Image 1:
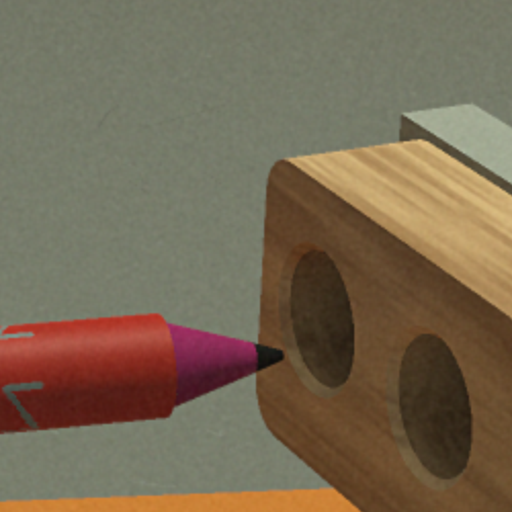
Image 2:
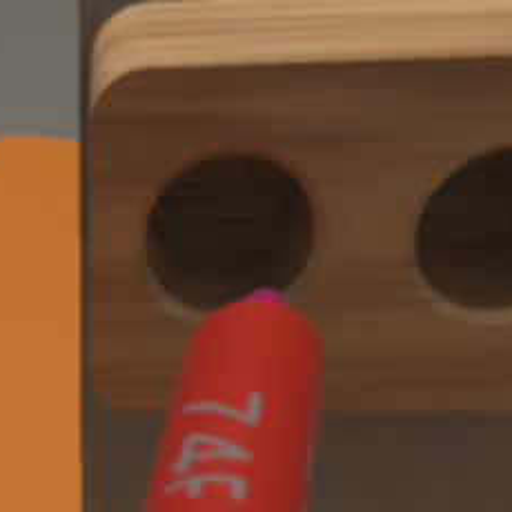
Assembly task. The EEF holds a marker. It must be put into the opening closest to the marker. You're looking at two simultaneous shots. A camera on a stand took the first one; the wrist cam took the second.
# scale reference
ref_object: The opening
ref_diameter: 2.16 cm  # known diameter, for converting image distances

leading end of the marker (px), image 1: (282, 355)
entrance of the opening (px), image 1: (315, 320)
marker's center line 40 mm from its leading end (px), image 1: (30, 377)
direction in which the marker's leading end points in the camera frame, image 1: [0.95, -0.12, 0.31]
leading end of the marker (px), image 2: (268, 289)
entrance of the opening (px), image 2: (229, 241)
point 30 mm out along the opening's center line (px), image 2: (244, 356)
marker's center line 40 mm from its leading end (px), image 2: (235, 457)
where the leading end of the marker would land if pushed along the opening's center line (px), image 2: (263, 260)
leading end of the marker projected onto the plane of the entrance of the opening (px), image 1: (328, 347)

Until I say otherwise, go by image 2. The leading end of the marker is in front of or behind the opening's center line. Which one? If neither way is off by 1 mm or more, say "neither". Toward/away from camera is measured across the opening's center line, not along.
behind

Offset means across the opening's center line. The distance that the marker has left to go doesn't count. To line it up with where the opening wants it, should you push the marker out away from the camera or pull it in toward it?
Pull in

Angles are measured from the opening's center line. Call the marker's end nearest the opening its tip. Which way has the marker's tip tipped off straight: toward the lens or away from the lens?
Away from the lens, by 2°.

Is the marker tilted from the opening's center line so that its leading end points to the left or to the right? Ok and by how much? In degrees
right, 9°

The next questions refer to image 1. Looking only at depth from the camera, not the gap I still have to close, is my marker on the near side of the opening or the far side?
It's on the near side.

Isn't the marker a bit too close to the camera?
Yes

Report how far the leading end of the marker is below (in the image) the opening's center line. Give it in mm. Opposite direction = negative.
4.4
